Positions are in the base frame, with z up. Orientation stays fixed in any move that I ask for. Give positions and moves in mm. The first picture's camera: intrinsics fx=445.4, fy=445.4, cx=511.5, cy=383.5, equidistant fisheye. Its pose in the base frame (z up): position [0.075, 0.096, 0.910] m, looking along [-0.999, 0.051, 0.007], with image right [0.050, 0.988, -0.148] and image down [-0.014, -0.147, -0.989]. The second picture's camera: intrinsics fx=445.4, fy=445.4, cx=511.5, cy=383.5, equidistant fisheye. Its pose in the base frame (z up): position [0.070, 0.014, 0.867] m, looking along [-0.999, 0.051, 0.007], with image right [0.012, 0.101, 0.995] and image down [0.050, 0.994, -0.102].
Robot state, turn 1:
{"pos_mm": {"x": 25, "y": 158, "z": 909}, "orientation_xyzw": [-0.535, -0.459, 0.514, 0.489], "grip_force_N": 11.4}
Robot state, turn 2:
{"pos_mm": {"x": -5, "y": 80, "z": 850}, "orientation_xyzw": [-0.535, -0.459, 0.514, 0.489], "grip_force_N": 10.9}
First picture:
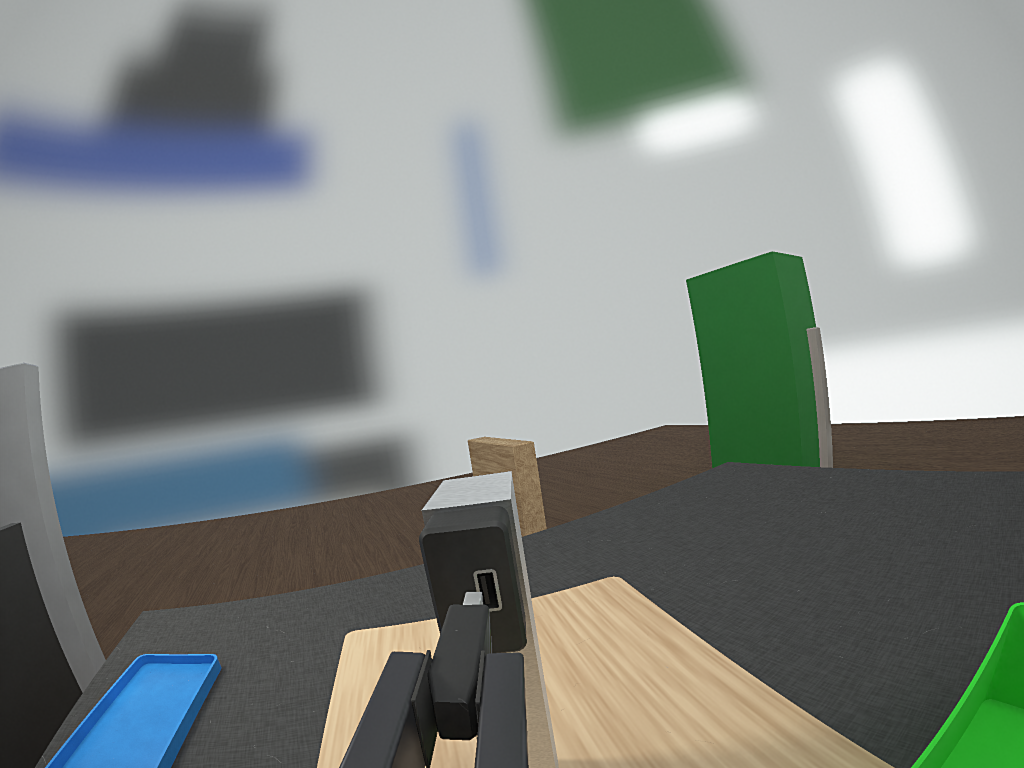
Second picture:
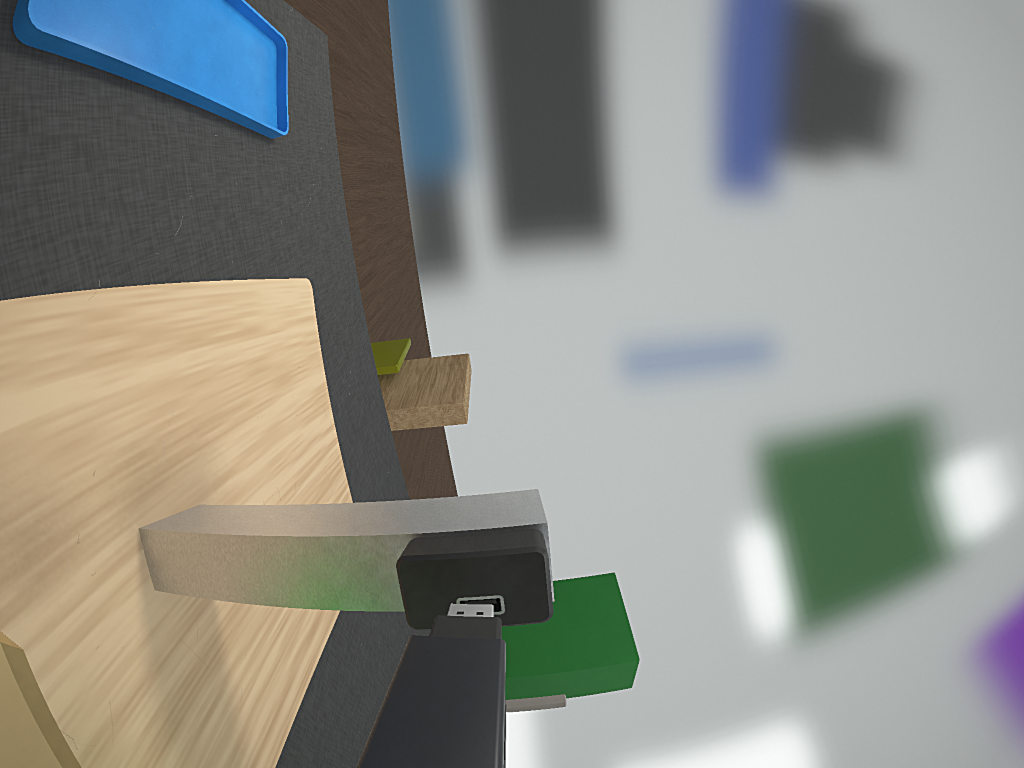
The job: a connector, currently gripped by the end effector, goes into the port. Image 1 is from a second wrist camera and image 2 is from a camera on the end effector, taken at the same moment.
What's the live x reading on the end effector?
-5 mm
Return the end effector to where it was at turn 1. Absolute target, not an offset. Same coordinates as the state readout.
{"x": 25, "y": 158, "z": 909}
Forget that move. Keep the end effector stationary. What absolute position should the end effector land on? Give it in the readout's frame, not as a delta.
{"x": -5, "y": 80, "z": 850}
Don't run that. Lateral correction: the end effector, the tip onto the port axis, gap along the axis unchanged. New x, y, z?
{"x": -5, "y": 83, "z": 852}
